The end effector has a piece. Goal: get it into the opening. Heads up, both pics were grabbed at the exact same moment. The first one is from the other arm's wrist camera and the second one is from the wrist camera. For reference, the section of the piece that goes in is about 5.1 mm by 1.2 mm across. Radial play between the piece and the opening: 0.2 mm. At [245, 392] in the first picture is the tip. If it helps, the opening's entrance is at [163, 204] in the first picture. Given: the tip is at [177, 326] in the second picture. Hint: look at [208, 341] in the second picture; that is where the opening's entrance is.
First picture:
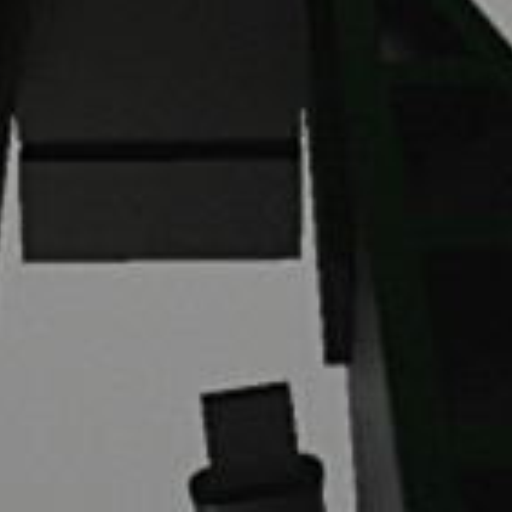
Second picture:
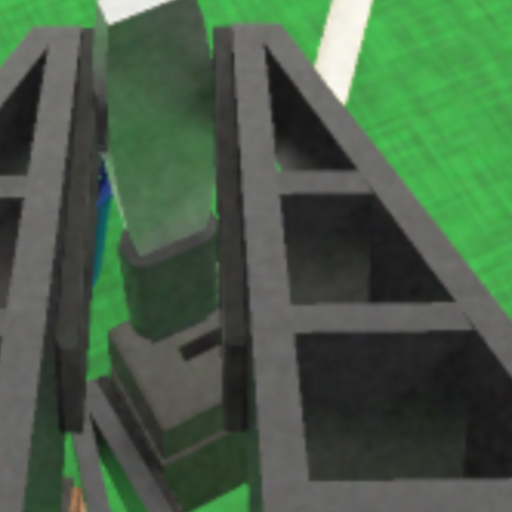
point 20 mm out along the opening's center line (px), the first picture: [167, 486]
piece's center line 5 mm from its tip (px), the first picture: [255, 469]
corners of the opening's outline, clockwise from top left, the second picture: [177, 347], [230, 321], [239, 335], [185, 362]
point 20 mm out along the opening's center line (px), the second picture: [214, 229]
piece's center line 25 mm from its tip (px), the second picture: [167, 218]
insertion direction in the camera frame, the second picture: [-0.02, 0.65, 0.76]
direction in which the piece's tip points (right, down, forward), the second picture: [0.02, 0.52, 0.85]
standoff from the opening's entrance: 11.2 mm
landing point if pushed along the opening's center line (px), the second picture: [175, 384]
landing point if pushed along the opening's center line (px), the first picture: [245, 228]

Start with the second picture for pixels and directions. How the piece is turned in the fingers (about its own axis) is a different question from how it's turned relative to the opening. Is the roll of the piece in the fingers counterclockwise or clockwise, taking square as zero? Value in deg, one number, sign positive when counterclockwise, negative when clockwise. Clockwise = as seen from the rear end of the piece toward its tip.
23

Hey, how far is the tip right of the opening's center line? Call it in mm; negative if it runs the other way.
-2.7

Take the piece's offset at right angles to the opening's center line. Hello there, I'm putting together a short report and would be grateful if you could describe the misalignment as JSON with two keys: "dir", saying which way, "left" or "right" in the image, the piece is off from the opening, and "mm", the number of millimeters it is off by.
{"dir": "left", "mm": 2.7}

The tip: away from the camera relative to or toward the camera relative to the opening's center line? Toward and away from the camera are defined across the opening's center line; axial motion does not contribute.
toward

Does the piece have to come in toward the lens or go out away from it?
out

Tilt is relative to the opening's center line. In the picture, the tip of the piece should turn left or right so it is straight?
left

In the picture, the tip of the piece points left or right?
right

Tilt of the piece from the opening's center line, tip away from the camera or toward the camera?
away

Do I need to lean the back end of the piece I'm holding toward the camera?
No.

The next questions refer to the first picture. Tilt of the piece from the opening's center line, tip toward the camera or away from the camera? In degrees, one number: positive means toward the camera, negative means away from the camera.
-7

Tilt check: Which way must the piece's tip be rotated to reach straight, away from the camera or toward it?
The tip must be rotated 7° toward the camera.
